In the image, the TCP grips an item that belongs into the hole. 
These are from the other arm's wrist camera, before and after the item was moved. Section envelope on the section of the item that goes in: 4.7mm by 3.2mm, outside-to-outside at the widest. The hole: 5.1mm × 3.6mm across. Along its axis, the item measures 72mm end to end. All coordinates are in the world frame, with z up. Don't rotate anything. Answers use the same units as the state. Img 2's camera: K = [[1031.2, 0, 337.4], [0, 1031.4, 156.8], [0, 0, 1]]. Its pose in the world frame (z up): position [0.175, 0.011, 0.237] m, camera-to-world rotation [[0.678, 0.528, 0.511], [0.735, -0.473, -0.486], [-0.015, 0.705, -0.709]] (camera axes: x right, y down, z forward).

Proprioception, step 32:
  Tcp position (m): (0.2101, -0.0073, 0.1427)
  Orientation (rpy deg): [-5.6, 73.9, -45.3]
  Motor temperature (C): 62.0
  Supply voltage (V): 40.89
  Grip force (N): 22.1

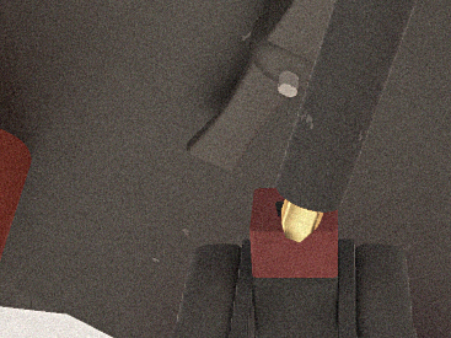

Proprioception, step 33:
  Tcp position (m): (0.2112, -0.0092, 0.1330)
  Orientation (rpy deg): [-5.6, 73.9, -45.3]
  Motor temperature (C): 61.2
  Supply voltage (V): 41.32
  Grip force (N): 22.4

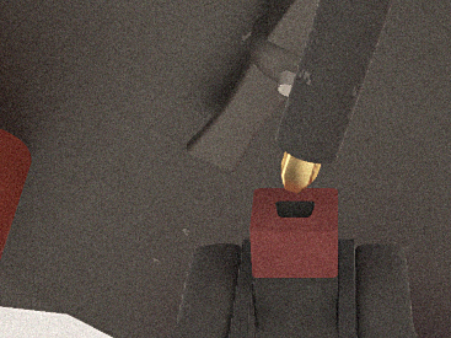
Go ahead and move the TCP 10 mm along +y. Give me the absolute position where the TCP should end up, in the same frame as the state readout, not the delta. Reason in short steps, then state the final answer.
Now at (0.2112, -0.0092, 0.1330)
Move by (0.0000, 0.0100, 0.0000)
x: 0.2112 + 0.0000 = 0.2112
y: -0.0092 + 0.0100 = 0.0008
z: 0.1330 + 0.0000 = 0.1330
Final answer: (0.2112, 0.0008, 0.1330)
